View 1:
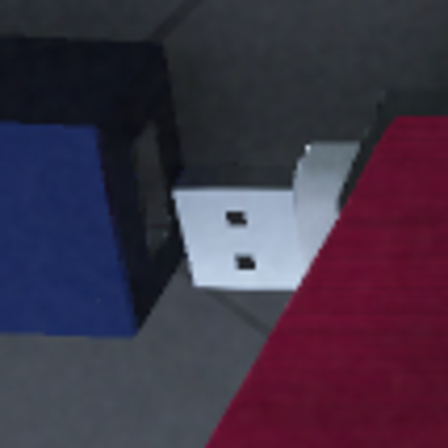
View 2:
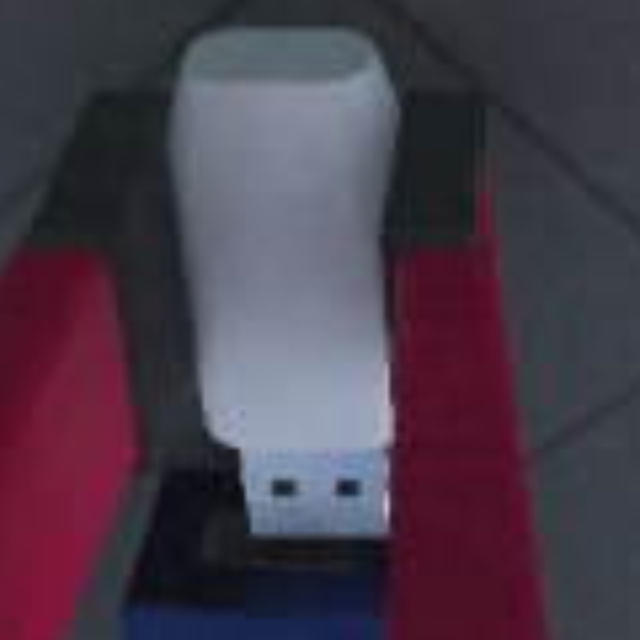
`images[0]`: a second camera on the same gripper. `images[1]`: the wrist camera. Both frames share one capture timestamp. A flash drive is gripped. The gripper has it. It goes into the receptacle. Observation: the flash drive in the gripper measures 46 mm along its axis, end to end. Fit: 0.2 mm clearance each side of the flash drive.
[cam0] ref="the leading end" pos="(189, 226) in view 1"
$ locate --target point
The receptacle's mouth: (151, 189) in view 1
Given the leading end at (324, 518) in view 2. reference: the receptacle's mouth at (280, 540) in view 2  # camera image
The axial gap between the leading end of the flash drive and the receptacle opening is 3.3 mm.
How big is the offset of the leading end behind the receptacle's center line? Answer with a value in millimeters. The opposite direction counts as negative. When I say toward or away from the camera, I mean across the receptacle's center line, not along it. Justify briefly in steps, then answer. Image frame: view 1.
View 1: leading end at (189, 226), receptacle at (151, 189)
View 2: leading end at (324, 518), receptacle at (280, 540)
Let g be the gap along the axis, d the offset away from view 1's camera, and s the offset downward in view 1
s ≈ 3.4 mm
In view 1 it looks 3.7 mm out along the axis: 0.93 g + 0.36 d = 3.7
In view 2 it looks 3.8 mm across the axis (right is positive): 0.74 d + 0.67 s = 3.8
Solving: g = 3.2 mm, d = 2.1 mm
Answer: +2.1

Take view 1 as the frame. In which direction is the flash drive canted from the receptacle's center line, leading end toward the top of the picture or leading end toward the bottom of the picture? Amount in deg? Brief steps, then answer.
Leading end at (189, 226)
10 mm back along its center line: (291, 227)
If it were straight, that would be at (292, 231)
The difference has a component of 4.2 px toward the top of the picture
At about 10.23 px/mm, that's 4.2 / 10.23 = 0.4 mm
Its back end leans asin(0.4 / 10) = 2° that way, so its leading end points toward the bottom of the picture
Answer: down, 2 degrees

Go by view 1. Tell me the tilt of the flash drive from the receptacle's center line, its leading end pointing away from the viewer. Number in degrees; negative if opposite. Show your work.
If it were straight, the flash drive would be seen about 70° from end-on
It's seen about 69° from end-on
Its back end leans 70 - 69 = 1° toward the viewer, so its leading end points away from the viewer
Answer: +1

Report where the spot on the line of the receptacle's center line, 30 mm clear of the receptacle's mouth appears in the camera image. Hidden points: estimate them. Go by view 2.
(264, 266)

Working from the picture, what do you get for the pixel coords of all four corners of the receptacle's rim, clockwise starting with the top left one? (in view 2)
(215, 514), (356, 522), (348, 566), (202, 558)

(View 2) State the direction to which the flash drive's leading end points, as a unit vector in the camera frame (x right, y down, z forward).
[0.00, 0.87, 0.49]

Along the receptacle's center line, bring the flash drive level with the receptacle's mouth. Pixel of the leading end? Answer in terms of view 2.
(325, 545)

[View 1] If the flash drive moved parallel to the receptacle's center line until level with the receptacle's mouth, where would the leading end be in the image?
(156, 224)

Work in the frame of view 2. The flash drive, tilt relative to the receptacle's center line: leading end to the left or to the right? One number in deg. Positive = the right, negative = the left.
+2

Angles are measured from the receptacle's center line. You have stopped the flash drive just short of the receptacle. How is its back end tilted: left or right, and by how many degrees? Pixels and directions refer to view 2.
Left, 2°
